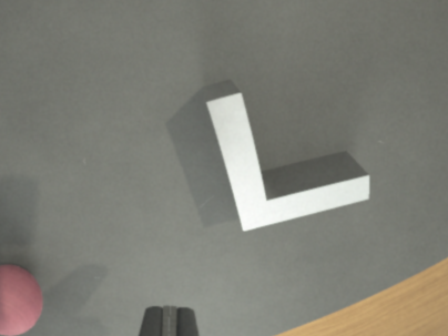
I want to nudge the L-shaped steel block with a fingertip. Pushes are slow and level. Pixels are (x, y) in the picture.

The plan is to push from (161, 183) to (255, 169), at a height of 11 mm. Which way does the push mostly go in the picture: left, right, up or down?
right

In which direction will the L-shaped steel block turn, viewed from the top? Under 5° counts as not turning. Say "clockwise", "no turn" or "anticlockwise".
no turn
